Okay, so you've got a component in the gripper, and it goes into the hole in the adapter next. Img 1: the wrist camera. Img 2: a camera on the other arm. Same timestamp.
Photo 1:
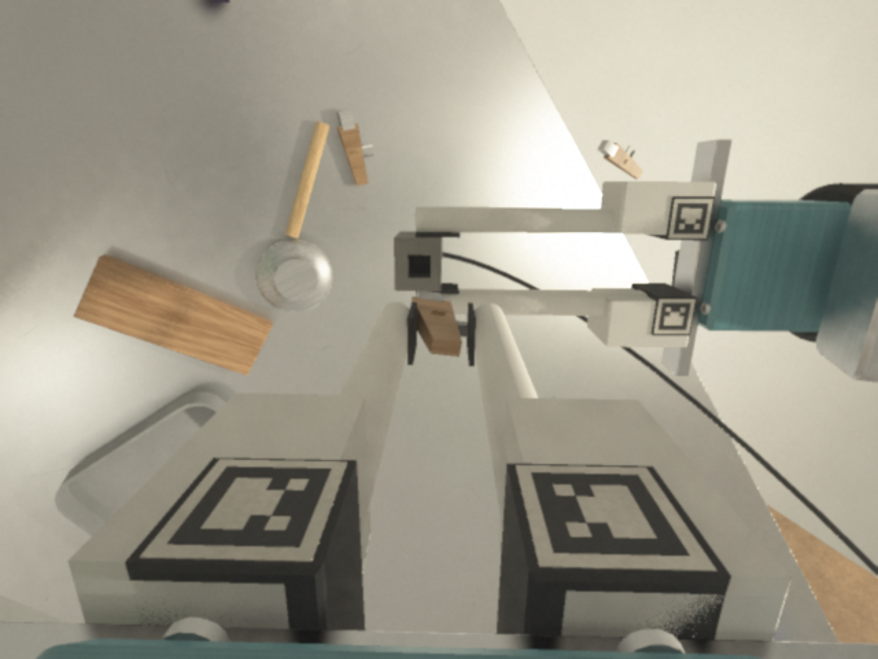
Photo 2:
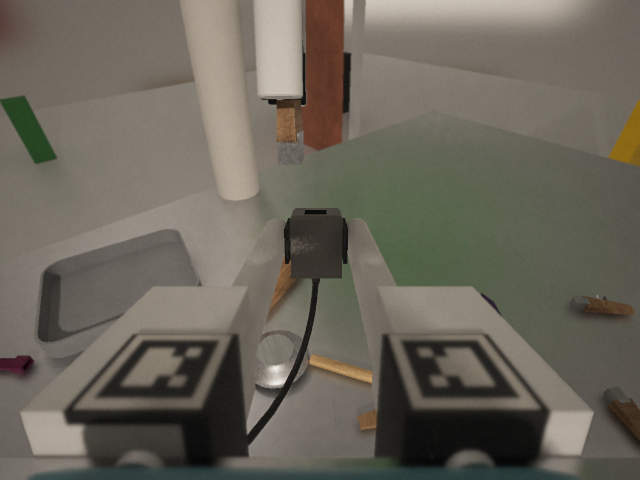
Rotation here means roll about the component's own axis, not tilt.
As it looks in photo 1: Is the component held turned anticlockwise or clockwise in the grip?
clockwise

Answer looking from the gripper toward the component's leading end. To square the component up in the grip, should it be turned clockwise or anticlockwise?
anticlockwise

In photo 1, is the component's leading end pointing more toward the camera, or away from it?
away

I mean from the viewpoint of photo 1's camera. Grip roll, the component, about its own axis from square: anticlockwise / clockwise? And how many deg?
clockwise, 9°
